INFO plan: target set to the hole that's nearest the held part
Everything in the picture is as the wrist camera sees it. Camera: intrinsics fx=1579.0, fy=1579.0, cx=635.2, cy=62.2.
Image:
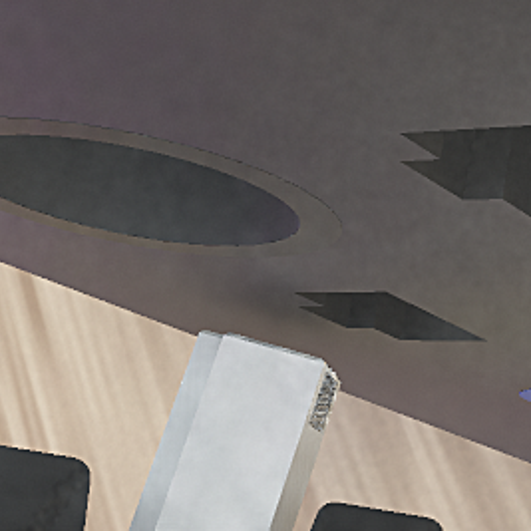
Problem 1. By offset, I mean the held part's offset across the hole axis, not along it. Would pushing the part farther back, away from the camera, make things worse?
Yes
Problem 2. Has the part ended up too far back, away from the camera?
Yes
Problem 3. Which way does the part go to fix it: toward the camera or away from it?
Toward the camera, 5 mm.
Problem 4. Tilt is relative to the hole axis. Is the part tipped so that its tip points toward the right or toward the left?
Its tip points toward the right.
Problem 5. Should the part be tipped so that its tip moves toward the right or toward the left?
Its tip should move toward the left.
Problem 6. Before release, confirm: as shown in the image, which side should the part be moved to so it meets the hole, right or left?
Right
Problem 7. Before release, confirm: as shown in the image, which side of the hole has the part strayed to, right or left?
Left
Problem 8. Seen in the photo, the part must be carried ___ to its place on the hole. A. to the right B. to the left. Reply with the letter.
A
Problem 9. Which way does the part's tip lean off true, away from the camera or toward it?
Toward
